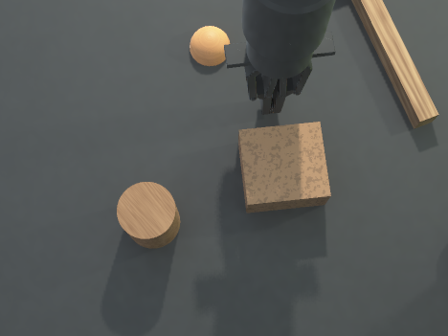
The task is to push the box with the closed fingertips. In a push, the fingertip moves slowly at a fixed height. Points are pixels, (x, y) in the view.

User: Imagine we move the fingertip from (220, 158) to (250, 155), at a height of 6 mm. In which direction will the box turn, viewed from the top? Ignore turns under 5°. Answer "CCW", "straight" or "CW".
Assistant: CW
